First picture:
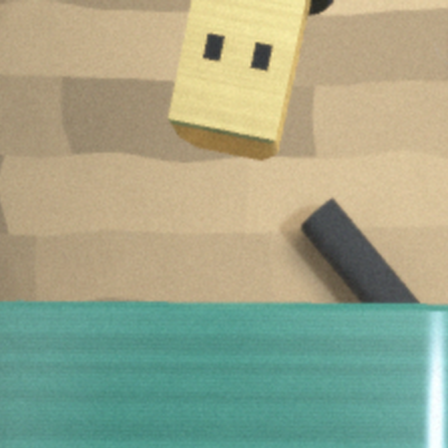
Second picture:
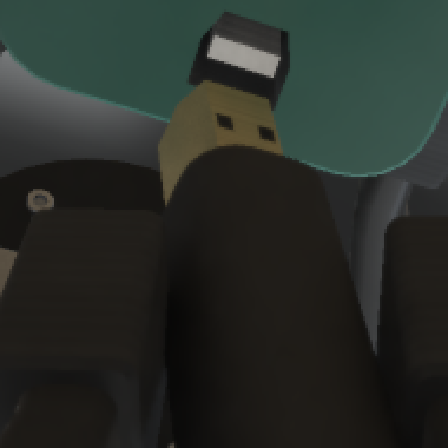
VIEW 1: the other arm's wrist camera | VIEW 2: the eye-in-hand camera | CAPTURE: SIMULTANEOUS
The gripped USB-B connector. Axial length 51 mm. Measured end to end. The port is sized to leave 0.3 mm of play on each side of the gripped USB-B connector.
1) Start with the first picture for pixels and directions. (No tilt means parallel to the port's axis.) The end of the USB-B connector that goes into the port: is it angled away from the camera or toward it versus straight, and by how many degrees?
Away from the camera, 6°
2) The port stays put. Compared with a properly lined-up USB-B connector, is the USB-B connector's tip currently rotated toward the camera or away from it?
The tip is rotated 6° away from the camera.
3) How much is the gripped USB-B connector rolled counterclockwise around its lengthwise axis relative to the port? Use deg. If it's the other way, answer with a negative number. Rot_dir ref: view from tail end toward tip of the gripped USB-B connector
-5
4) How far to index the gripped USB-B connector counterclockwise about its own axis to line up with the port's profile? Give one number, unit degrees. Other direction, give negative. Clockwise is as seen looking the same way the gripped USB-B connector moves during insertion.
+5
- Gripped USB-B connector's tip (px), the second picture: (219, 123)
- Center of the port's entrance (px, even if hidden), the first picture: (241, 318)
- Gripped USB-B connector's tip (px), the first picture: (225, 144)
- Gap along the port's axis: 1.31 cm
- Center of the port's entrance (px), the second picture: (243, 60)
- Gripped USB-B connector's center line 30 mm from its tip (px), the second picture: (273, 395)
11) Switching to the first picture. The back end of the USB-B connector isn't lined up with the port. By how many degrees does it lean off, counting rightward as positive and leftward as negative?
+12°
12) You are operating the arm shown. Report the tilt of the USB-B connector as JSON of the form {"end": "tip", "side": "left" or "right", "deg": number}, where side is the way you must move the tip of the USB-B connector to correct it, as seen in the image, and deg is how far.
{"end": "tip", "side": "right", "deg": 12}
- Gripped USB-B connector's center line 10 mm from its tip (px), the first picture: (254, 8)
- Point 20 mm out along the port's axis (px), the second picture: (234, 158)
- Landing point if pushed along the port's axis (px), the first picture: (224, 316)
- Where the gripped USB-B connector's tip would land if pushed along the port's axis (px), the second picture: (226, 63)
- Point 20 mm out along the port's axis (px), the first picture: (243, 56)
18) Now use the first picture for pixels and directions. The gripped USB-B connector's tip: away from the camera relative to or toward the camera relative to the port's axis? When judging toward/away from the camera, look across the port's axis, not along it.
Toward
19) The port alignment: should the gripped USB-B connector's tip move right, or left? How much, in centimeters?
Right, 0.14 cm
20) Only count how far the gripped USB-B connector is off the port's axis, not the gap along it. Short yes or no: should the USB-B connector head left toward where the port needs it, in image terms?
No
